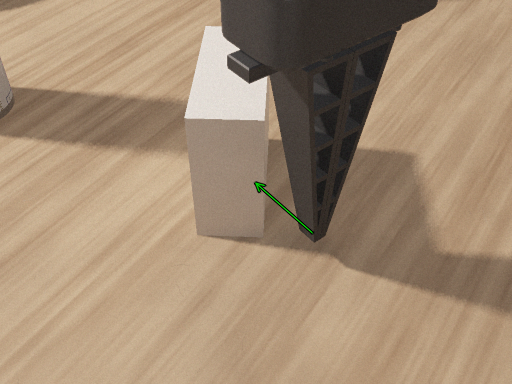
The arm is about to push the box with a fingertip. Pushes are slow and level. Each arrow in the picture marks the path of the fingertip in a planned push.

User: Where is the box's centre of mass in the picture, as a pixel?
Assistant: [234, 130]
